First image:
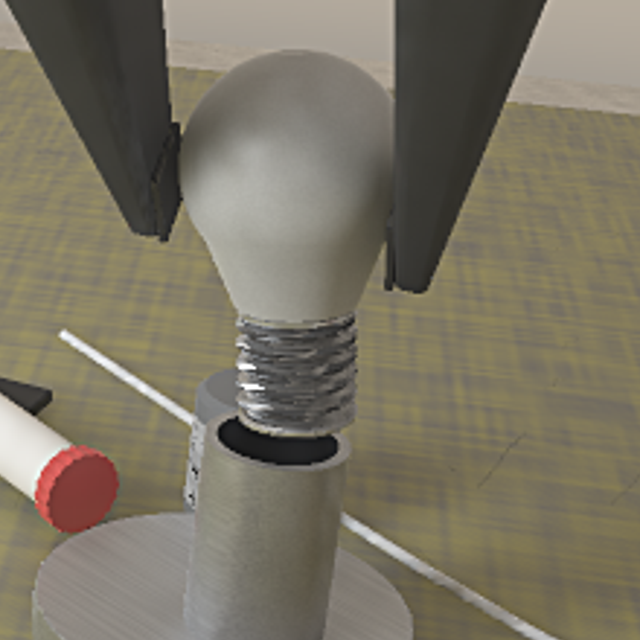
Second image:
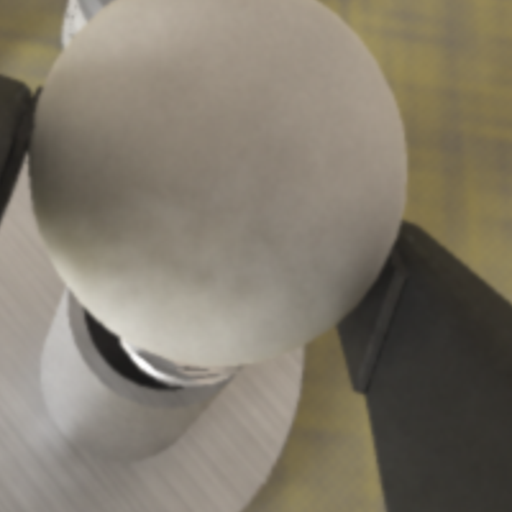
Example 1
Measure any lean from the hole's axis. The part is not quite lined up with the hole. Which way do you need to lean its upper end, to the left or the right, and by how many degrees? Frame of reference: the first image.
To the right, 8°

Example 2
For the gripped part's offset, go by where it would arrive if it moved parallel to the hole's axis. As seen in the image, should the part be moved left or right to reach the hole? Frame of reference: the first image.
Left

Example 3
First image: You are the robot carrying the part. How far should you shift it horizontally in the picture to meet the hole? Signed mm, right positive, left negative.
-3.5 mm

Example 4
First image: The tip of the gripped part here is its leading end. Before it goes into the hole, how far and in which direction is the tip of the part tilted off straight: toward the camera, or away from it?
2° toward the camera

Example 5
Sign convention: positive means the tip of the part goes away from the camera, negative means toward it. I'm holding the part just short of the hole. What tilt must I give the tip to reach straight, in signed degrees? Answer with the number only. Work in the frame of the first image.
2

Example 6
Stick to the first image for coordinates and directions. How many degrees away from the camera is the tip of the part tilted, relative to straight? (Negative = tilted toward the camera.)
-2°

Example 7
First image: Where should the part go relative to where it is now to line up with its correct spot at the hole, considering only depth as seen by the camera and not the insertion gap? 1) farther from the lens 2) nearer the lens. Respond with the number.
1
